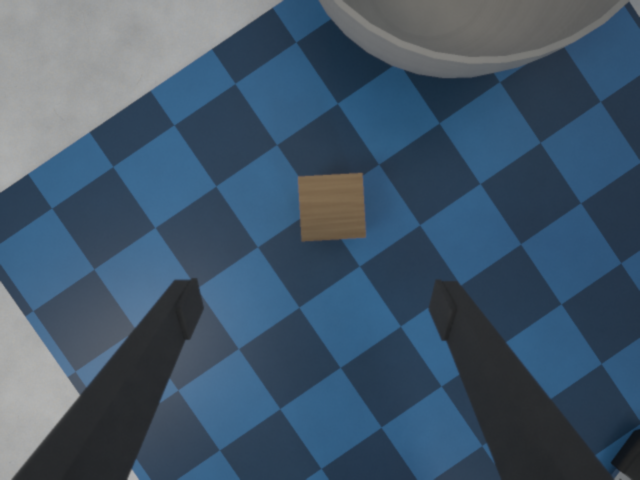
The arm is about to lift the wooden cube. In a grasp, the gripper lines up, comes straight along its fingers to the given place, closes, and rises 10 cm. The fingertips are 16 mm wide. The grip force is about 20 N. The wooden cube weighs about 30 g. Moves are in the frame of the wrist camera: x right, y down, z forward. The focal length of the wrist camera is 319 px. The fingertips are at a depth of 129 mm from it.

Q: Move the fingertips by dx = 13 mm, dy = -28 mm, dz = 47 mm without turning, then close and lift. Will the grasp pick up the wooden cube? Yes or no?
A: No
